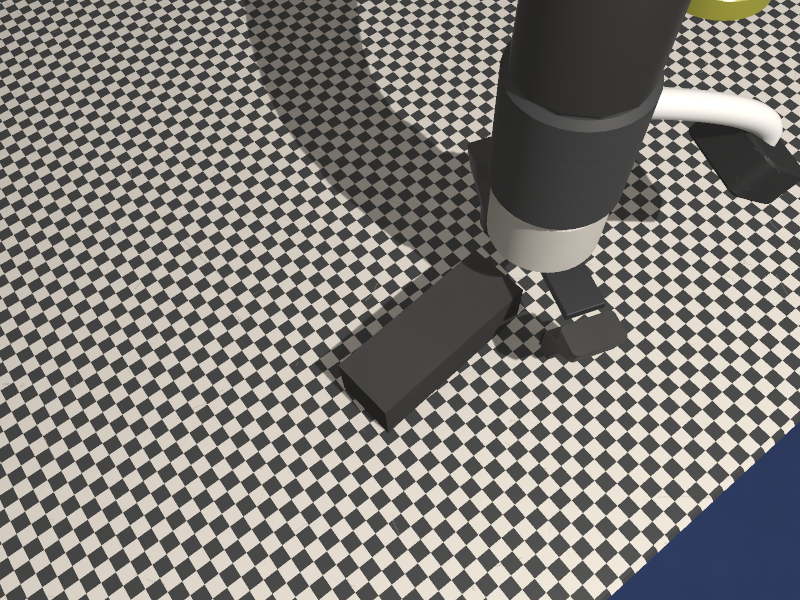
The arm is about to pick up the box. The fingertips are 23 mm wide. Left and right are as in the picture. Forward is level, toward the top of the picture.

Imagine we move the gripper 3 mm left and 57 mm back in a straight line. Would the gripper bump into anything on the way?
Yes
